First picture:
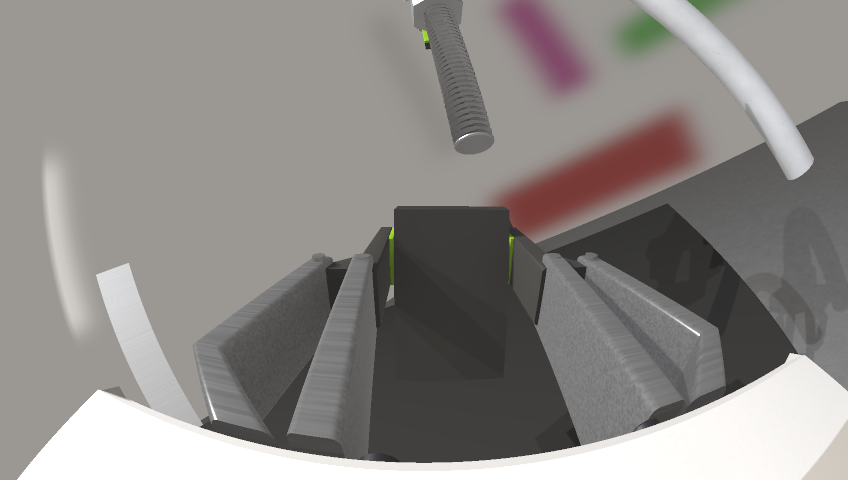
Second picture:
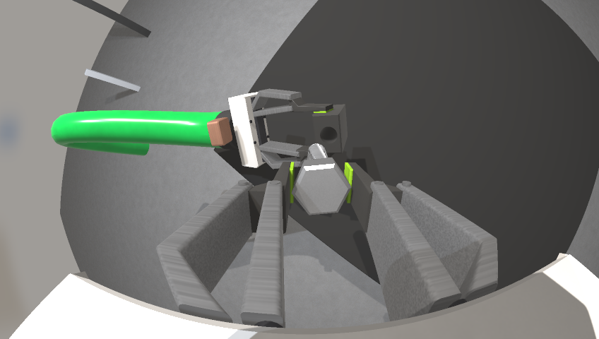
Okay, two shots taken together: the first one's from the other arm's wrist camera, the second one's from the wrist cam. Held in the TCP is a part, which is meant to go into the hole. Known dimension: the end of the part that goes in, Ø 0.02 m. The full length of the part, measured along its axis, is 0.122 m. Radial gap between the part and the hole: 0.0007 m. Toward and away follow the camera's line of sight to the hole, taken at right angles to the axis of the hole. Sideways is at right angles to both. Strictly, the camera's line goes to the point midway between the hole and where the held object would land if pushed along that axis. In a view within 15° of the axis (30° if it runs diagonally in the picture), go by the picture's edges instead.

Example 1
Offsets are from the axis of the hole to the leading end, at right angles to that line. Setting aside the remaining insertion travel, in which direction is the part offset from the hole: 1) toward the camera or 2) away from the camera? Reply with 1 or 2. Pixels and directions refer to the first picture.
1
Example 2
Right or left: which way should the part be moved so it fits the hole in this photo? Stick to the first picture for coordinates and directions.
left
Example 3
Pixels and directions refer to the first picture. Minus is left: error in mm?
12 mm
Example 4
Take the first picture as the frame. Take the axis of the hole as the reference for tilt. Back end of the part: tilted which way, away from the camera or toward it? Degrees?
Away from the camera, 14°
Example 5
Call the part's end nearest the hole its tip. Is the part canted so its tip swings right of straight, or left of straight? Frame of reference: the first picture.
Right
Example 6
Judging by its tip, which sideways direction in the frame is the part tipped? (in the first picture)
Right
